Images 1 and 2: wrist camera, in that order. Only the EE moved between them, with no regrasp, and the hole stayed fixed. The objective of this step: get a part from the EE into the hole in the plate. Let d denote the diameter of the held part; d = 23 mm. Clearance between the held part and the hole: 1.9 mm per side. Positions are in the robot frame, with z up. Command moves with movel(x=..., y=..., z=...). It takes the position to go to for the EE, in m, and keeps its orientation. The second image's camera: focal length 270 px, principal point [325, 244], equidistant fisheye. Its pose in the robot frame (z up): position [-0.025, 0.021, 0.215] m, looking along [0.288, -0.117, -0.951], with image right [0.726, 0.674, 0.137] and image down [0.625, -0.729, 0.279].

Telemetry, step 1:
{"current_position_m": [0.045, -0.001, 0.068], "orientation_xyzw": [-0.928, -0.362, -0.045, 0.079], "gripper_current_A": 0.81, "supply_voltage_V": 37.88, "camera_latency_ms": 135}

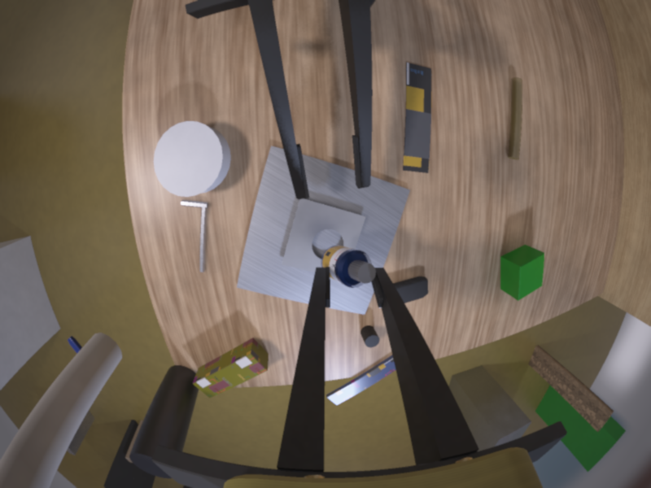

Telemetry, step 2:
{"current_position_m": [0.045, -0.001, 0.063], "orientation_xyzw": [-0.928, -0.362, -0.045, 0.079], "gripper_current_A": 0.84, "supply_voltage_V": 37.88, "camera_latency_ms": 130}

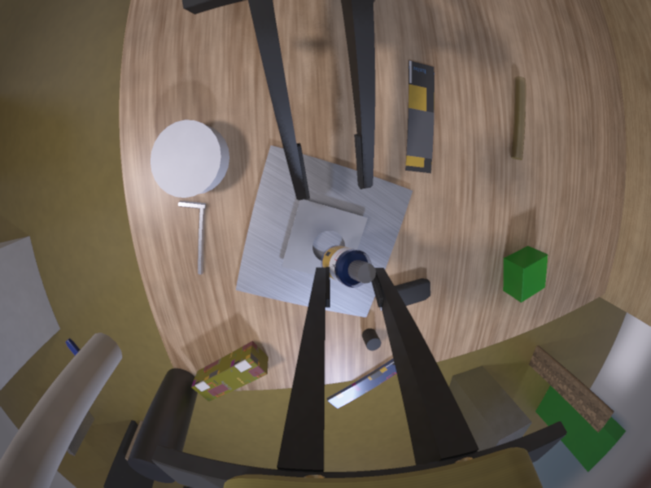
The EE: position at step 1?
[0.045, -0.001, 0.068]
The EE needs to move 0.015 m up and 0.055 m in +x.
movel(x=0.100, y=-0.001, z=0.078)
